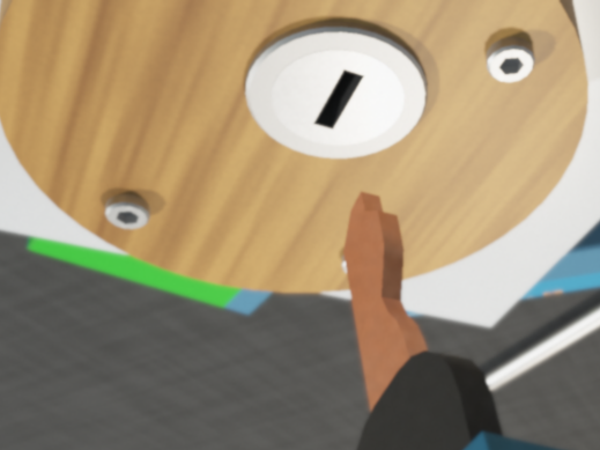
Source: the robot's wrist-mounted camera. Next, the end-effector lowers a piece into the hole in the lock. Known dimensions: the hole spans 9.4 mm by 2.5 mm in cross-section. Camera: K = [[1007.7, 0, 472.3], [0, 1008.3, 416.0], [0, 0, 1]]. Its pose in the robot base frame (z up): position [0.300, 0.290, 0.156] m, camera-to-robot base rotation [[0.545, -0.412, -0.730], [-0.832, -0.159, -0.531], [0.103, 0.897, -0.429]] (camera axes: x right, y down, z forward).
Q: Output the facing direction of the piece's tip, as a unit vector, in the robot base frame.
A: [-0.17, 0.00, -0.98]

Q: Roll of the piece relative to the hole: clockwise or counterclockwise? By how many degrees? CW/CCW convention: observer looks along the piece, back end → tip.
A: 0.0°

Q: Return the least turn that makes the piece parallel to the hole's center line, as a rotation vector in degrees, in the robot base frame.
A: [0, -10, 0]

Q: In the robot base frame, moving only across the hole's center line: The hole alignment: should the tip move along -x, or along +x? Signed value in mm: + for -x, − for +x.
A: 4.3

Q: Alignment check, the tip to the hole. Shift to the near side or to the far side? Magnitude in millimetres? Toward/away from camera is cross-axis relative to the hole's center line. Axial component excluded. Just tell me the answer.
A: far side, 3.7 mm

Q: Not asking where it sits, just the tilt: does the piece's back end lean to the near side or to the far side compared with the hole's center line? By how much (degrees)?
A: near side, 8.7°

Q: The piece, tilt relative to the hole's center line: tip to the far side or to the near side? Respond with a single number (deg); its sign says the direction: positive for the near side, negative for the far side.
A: -8.7

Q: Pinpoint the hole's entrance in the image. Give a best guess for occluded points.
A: (338, 100)

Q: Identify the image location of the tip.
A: (365, 203)

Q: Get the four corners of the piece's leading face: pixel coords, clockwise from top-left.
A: (360, 191), (379, 195), (369, 214), (350, 210)

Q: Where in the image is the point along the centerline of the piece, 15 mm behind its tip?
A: (386, 312)

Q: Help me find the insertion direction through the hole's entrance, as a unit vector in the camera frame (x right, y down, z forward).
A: [-0.10, -0.90, 0.43]

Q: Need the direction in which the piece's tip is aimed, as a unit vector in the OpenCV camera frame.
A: [-0.19, -0.81, 0.55]

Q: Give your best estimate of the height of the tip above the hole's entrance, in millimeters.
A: 17.5 mm

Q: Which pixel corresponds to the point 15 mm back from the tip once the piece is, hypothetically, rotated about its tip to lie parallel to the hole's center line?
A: (373, 327)

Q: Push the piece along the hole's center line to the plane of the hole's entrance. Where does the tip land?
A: (356, 75)

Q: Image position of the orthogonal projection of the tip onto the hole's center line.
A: (345, 225)
